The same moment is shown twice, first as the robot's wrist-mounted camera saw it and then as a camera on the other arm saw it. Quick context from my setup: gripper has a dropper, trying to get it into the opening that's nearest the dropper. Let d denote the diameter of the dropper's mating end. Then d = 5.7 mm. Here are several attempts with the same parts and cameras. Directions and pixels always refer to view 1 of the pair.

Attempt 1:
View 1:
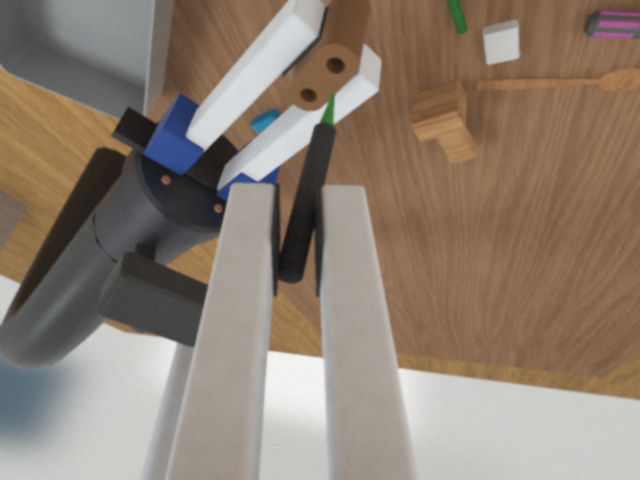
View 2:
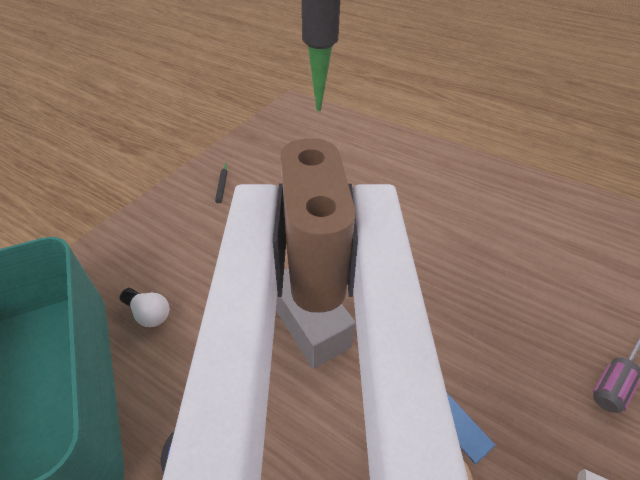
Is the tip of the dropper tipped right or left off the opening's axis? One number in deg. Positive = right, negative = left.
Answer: 0

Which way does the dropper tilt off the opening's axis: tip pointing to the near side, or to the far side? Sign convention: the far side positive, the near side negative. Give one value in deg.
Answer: 0
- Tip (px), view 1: (333, 93)
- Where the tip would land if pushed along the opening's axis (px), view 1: (340, 67)
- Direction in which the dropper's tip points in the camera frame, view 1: [0.20, -0.87, 0.46]

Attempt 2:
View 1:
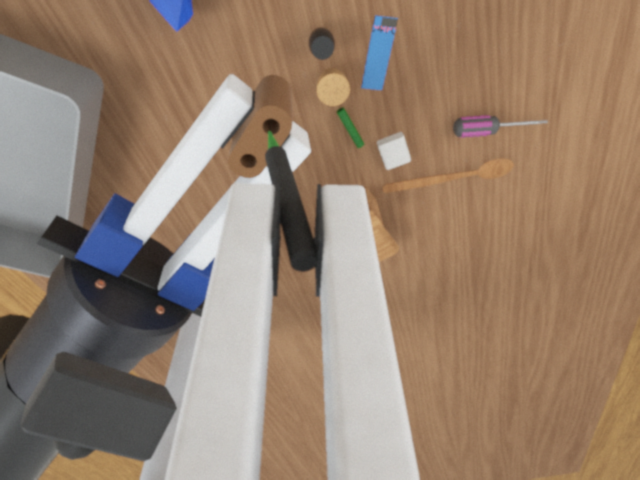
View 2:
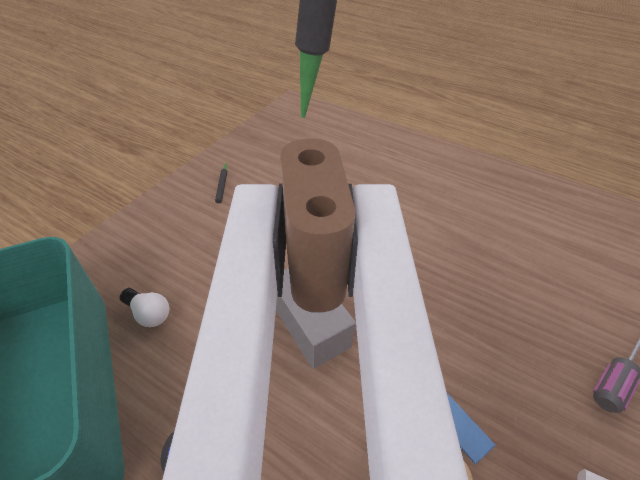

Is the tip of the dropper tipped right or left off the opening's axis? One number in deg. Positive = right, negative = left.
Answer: -10
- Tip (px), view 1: (269, 132)
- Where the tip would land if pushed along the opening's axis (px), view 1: (270, 119)
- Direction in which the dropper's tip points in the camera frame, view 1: [-0.21, -0.65, 0.73]
